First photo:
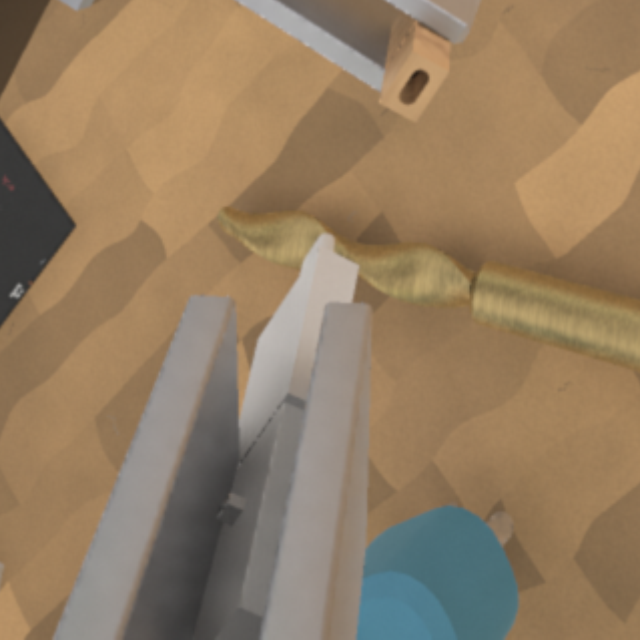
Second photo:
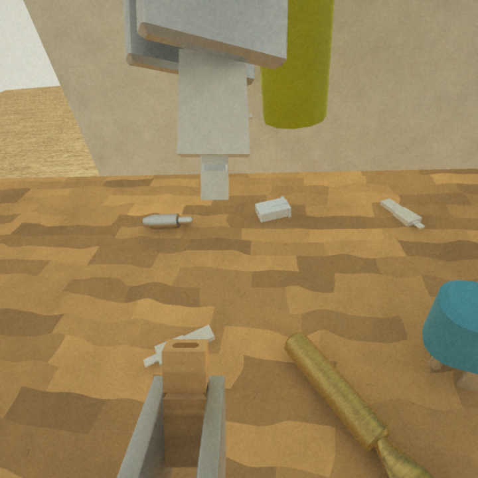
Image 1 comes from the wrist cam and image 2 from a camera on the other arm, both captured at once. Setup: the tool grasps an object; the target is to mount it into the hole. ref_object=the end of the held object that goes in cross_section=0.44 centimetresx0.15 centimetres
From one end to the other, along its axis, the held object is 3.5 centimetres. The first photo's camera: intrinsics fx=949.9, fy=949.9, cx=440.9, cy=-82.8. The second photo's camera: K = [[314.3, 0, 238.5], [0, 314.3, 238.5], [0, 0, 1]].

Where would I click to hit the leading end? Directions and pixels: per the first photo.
[319, 251]
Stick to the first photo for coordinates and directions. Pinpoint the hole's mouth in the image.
[414, 87]
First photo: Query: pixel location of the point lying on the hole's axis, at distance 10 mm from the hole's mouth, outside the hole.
[409, 131]
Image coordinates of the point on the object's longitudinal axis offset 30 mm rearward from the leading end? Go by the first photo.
[250, 567]
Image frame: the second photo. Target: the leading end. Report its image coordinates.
[214, 199]
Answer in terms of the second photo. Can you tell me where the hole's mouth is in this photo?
[185, 345]
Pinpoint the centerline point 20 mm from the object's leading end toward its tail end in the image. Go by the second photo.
[213, 64]
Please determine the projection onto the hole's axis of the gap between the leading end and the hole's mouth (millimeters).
26.6 mm
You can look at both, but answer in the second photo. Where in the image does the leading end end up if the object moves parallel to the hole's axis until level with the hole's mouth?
[216, 358]
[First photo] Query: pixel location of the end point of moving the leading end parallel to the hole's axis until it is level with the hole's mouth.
[351, 106]
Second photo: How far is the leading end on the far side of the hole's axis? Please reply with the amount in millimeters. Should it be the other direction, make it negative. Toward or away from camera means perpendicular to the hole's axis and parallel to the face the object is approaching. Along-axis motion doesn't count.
-5.7
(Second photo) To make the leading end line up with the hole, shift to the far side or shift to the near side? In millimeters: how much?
Far side, 5.7 mm
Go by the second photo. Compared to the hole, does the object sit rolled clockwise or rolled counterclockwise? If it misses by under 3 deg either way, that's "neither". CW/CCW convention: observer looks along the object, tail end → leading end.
neither
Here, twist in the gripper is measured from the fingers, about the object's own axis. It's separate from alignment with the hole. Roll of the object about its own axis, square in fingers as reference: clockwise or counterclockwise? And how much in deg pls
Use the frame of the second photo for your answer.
Clockwise, 29 deg
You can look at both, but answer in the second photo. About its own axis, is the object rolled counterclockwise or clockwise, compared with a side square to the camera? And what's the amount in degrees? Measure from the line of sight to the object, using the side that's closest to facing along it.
Clockwise, 4 deg
